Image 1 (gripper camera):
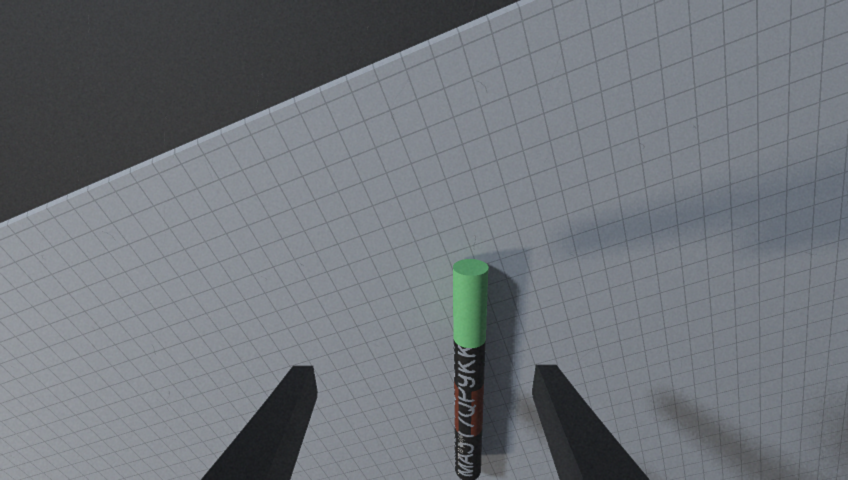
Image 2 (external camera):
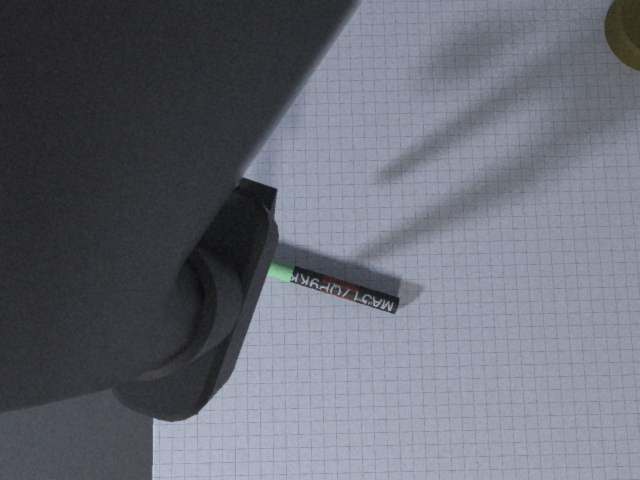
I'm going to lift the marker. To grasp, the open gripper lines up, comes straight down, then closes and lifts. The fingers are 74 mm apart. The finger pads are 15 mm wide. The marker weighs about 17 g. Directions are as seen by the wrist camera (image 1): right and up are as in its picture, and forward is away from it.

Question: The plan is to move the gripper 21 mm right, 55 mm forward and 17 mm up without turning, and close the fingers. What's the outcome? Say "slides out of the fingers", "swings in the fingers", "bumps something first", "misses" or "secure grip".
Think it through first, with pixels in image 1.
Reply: Open fingertips: (391, 302) and (543, 301)
Their height above the table: 5 mm
Way in: clear.
The fingers overlap it by 11 mm from their tips.
Width at the pads: 16 mm
Once gripped, the pads press on it head-on.
Weight: about 17 g
Center of mass: (469, 381), 49 mm horizontally from the middle of where it's gripped
The pads can hold that.
Answer: secure grip

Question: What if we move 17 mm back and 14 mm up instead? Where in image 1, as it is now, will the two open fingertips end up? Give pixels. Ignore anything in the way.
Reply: (298, 354) and (551, 353)

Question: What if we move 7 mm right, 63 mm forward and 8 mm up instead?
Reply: (365, 317) and (510, 316)

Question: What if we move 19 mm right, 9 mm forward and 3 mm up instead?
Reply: (374, 362) and (578, 361)

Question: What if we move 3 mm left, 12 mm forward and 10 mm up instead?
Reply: (318, 338) and (516, 337)

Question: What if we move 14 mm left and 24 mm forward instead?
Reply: (298, 356) and (480, 355)

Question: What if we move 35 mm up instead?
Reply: (315, 275) and (533, 274)

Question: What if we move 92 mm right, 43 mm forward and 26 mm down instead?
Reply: (544, 399) and (707, 398)
